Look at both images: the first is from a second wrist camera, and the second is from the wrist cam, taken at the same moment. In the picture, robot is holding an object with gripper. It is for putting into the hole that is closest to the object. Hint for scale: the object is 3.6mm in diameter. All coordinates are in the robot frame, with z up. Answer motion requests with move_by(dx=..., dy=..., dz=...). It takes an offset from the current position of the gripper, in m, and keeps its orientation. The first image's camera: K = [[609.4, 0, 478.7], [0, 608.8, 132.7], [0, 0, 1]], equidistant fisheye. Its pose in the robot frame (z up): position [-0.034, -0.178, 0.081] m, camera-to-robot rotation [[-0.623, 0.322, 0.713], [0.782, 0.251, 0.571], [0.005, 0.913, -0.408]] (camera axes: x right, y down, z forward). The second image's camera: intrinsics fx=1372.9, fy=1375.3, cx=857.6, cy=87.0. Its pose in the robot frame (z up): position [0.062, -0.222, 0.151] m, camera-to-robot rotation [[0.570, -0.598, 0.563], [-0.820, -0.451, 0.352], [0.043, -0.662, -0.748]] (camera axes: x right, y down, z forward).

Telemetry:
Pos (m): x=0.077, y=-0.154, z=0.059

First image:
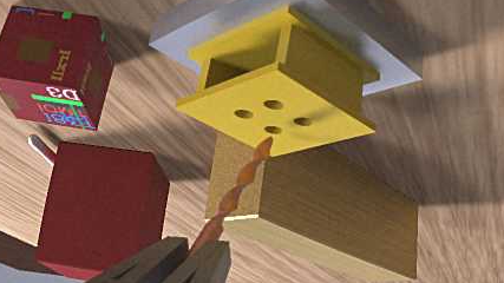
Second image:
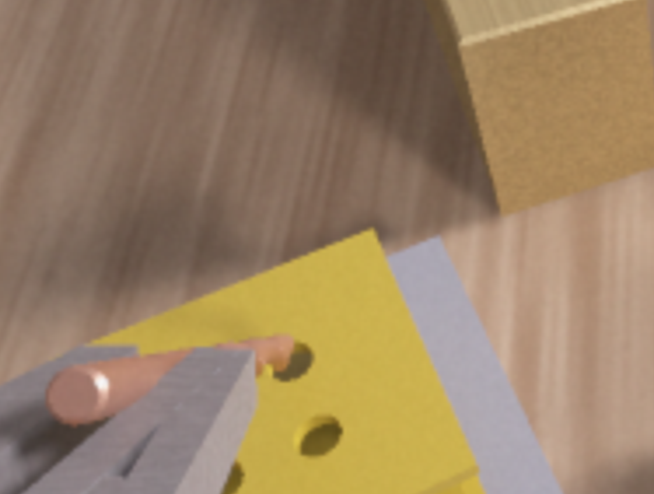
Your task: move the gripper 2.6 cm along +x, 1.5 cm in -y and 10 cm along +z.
move_by(dx=0.026, dy=-0.015, dz=0.100)
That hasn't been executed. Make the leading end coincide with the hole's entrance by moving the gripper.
move_by(dx=0.001, dy=0.001, dz=-0.003)
